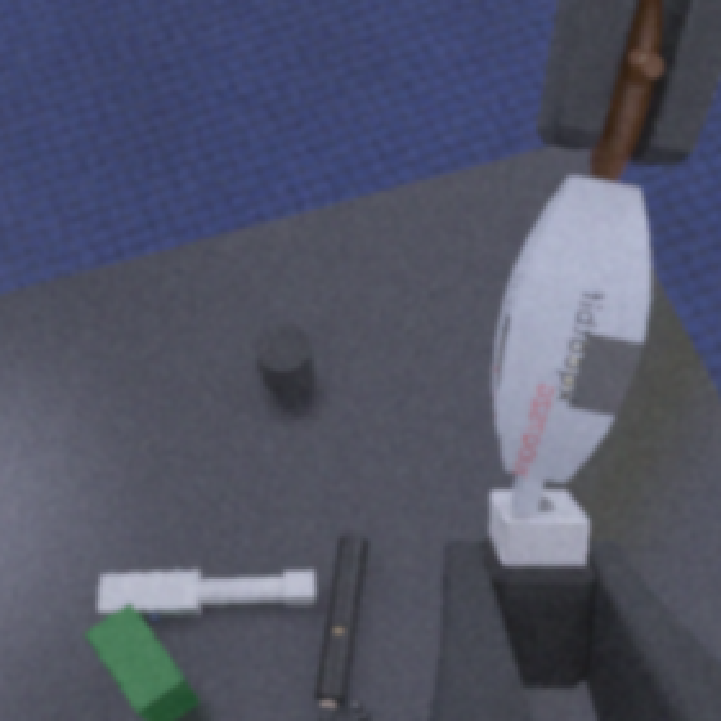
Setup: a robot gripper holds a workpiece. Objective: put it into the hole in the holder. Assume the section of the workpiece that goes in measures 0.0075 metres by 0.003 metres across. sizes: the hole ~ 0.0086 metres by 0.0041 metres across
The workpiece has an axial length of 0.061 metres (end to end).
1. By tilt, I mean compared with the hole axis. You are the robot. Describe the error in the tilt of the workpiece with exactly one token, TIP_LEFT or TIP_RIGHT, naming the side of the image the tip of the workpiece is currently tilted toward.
TIP_LEFT
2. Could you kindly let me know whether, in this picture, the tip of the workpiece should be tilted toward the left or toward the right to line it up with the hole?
The tip should be tilted toward the right.
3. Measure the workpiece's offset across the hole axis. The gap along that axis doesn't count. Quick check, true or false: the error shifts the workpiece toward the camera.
True
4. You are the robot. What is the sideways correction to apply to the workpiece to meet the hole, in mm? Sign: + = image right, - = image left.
+1.9 mm
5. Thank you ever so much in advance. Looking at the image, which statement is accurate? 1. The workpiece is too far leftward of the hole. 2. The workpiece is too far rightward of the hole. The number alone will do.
1
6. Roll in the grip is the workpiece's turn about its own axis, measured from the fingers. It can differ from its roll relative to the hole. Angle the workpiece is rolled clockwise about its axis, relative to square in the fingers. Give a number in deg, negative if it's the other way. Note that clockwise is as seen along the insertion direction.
4
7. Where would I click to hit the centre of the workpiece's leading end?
(523, 506)
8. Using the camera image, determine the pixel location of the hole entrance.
(537, 503)
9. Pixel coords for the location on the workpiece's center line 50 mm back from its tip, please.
(623, 100)
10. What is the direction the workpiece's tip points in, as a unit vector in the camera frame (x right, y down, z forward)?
[-0.18, 0.93, 0.33]
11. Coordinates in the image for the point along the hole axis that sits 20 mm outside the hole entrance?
(545, 353)
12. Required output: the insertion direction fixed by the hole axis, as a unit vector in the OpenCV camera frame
[0.00, 0.95, 0.31]
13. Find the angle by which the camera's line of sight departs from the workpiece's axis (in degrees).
75 degrees
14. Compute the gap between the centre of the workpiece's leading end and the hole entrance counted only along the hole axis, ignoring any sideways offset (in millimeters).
0.4 mm
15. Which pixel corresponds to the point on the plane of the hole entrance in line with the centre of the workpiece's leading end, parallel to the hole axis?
(523, 510)
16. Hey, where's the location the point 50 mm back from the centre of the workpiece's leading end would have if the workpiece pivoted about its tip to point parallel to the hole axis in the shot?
(543, 94)
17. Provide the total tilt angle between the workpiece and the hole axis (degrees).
10 degrees
